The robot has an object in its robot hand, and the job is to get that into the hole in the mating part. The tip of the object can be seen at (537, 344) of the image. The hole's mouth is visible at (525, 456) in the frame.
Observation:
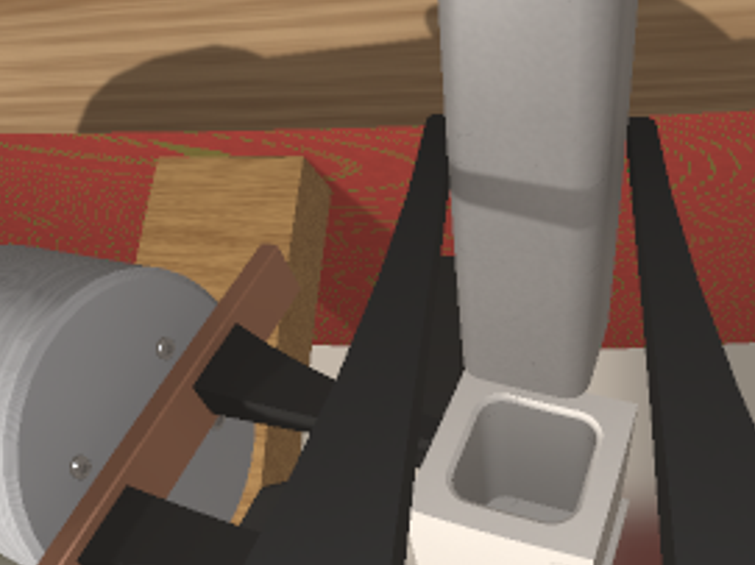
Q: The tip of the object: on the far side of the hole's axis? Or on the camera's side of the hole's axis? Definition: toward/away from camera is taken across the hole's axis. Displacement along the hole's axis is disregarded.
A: Far side
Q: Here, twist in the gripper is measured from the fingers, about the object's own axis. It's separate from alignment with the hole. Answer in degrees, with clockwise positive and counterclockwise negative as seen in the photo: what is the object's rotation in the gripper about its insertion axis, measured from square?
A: +15°
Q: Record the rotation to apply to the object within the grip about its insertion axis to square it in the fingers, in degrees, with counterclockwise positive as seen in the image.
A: +15°
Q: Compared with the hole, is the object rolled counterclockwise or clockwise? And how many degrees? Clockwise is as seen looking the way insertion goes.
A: Counterclockwise, 1°
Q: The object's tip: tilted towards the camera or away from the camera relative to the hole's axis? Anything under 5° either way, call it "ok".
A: ok
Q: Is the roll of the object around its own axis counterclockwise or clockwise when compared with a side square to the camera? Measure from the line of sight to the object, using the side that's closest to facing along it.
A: Clockwise
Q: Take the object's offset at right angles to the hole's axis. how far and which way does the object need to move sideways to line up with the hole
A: 2 mm left
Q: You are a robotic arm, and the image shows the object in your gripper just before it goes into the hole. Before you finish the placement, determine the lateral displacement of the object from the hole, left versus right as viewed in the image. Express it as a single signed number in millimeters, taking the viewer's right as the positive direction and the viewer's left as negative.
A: +2 mm
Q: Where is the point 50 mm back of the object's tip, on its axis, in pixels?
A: (542, 40)
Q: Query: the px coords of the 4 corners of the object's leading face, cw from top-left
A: (501, 294), (602, 315), (577, 399), (468, 373)
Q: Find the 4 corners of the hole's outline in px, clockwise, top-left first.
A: (485, 392), (602, 421), (570, 525), (443, 491)
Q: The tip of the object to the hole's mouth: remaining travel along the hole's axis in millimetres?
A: 16 mm
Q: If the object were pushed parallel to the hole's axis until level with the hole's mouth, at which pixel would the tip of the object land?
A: (536, 408)
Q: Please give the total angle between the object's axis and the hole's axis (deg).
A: 0°
